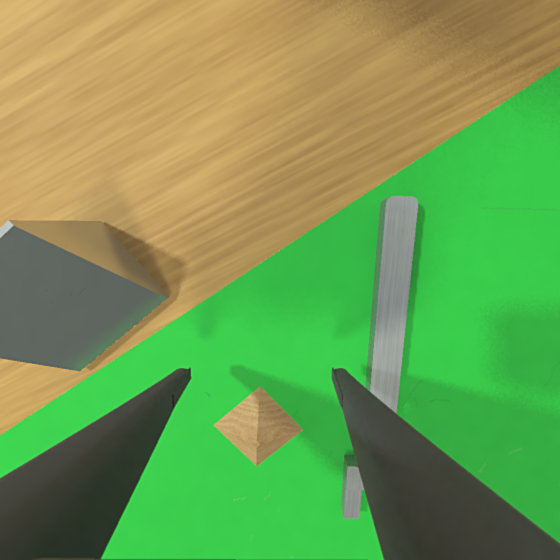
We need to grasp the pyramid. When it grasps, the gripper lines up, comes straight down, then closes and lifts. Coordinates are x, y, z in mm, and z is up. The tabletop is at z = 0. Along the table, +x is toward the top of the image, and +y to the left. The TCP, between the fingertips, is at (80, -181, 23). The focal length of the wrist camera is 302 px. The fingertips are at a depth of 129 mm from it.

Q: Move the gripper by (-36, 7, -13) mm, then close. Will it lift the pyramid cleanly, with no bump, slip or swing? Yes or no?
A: No

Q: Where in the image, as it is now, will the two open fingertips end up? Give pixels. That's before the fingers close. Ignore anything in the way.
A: (188, 427) and (310, 427)

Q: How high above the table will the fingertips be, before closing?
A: 10 mm

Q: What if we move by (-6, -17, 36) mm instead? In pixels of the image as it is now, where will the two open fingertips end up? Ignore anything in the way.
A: (212, 446) and (403, 446)

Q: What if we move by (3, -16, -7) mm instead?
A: (231, 359) and (366, 359)
